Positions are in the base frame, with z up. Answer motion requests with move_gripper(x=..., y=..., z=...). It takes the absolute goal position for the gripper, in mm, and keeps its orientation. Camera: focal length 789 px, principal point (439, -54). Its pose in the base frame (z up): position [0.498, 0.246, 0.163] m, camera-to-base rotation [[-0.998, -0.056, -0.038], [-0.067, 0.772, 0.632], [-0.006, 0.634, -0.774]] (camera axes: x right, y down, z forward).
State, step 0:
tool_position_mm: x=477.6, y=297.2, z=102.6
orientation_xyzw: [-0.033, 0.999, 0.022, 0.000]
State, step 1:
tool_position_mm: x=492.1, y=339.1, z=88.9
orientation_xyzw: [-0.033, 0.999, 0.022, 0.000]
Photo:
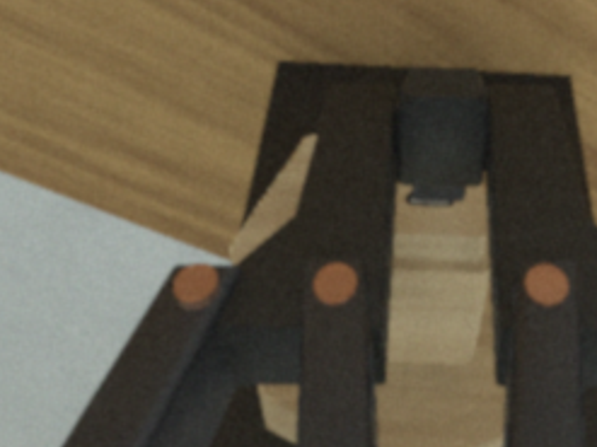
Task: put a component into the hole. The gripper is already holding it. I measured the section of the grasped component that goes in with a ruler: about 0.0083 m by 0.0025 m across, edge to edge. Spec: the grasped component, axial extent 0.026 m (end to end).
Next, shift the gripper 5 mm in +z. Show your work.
Now at x=492.1, y=339.1, z=88.9
Move by x=0.0, y=0.0, z=5.0
x: 492.1 + 0.0 = 492.1
y: 339.1 + 0.0 = 339.1
z: 88.9 + 5.0 = 93.9
Answer: move_gripper(x=492.1, y=339.1, z=93.9)
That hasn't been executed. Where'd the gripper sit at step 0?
x=477.6, y=297.2, z=102.6
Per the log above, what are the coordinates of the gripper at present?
x=492.1, y=339.1, z=88.9
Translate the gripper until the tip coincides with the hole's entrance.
move_gripper(x=492.7, y=354.0, z=80.0)
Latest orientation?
[-0.033, 0.999, 0.022, 0.000]
